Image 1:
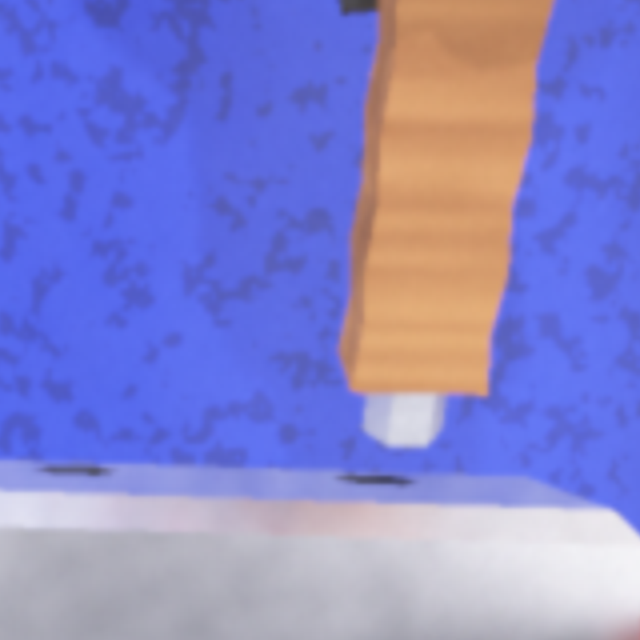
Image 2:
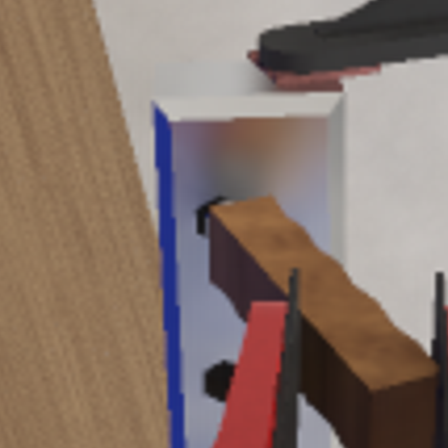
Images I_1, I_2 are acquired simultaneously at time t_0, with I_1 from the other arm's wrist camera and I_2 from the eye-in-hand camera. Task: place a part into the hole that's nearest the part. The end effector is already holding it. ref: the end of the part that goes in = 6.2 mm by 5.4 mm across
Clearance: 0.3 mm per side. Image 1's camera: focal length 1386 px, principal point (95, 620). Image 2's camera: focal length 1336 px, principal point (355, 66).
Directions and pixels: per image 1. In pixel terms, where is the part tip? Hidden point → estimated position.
(401, 431)
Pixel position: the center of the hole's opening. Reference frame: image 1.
(375, 479)
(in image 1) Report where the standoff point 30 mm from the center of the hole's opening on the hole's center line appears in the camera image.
(405, 82)
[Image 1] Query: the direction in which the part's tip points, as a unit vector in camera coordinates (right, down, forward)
[-0.01, 0.84, 0.54]
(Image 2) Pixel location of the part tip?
(226, 221)
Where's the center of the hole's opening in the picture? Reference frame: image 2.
(219, 220)
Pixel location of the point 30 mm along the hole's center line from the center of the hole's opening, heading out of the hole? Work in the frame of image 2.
(224, 342)
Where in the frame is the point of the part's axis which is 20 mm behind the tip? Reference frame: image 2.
(291, 295)
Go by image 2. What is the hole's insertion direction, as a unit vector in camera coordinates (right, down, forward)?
[-0.11, -0.33, 0.94]
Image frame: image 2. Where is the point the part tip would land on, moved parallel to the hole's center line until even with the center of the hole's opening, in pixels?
(225, 208)
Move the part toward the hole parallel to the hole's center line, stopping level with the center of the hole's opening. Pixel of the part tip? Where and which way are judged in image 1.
(397, 481)
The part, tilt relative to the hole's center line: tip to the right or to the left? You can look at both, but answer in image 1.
Left
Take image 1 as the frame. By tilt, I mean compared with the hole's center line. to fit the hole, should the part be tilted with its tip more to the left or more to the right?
right
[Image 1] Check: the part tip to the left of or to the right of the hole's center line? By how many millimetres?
1.8 mm right
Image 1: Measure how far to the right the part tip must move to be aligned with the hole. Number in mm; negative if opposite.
-1.8
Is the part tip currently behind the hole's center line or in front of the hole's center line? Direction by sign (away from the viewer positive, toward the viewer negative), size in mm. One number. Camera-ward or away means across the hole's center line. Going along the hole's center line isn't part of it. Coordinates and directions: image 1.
-0.4
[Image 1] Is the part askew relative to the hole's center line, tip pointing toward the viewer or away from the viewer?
Away
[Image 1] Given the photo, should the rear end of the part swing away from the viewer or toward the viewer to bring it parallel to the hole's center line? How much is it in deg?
19.9° away
